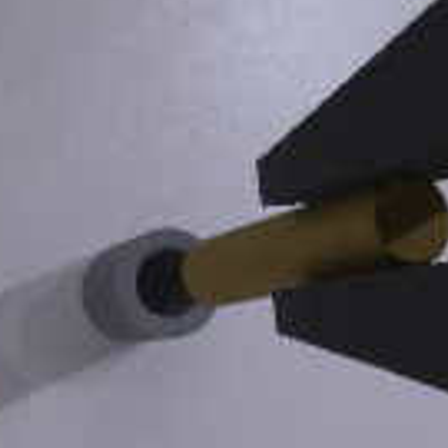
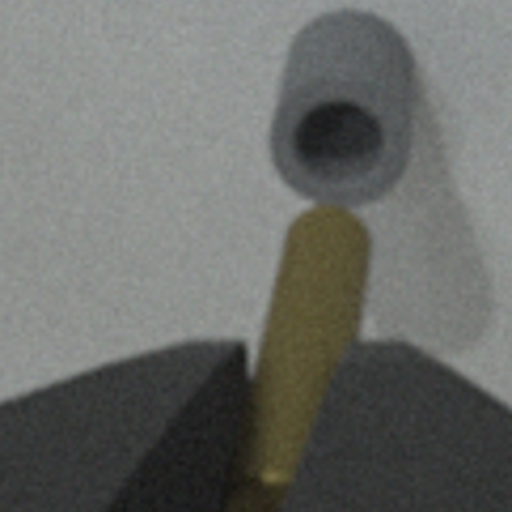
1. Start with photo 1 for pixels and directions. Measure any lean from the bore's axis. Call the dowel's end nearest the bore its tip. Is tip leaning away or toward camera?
toward
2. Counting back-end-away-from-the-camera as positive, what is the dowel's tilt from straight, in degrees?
3 degrees
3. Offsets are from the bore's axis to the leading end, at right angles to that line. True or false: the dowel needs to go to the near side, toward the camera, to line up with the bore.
False
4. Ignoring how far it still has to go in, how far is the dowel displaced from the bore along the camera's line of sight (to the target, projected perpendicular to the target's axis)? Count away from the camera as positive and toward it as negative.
-0.7 mm
